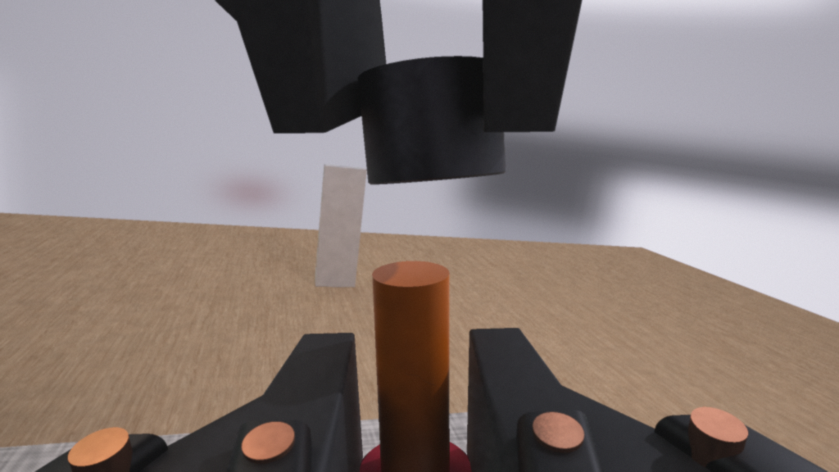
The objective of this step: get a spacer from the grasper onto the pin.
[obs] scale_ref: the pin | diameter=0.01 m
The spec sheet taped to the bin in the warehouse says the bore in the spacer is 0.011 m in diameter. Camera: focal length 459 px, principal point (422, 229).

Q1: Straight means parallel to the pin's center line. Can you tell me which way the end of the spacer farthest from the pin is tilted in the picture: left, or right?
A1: Left

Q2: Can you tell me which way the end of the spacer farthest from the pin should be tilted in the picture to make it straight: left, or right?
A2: Right

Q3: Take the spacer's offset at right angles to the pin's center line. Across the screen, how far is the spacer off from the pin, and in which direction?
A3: 3.7 mm to the right

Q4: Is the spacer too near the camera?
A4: No

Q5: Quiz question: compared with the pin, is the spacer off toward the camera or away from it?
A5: Away from it

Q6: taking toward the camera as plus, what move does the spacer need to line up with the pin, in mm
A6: +7.6 mm

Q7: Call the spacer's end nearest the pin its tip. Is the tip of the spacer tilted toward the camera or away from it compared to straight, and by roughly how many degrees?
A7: Toward the camera, 6.4°
